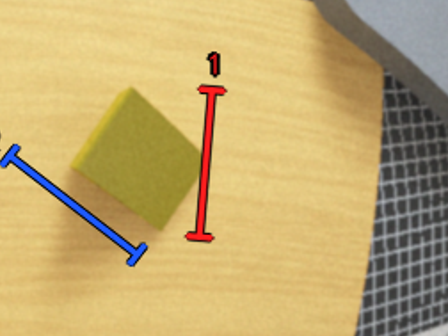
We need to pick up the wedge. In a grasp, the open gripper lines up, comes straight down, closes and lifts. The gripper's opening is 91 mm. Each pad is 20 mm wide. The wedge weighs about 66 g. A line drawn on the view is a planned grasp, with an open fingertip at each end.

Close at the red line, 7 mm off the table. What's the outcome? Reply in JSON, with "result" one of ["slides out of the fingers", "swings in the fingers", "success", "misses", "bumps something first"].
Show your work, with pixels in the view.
Open fingertips: [199, 237] and [211, 90]
Way in: clear.
The fingers overlap it by 3 mm from their tips.
They meet a corner or a slope.
That's too steep for friction to hold.
Answer: {"result": "slides out of the fingers"}
